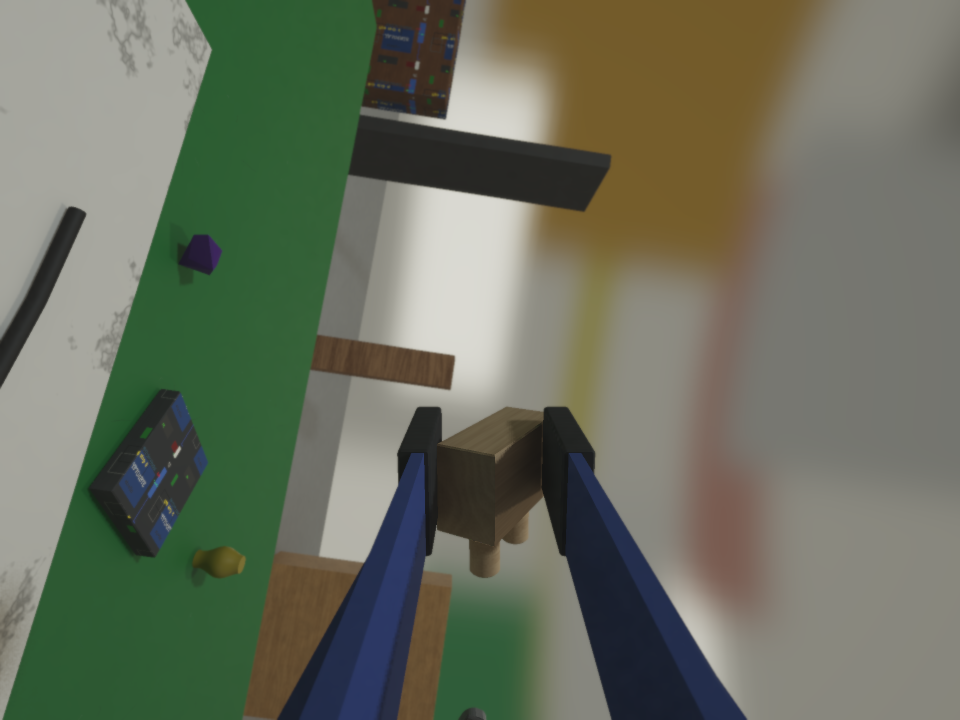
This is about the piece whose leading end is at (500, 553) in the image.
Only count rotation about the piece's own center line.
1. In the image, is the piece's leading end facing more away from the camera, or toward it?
away
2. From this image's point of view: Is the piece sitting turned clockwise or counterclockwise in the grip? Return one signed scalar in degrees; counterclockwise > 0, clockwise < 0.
-28.7
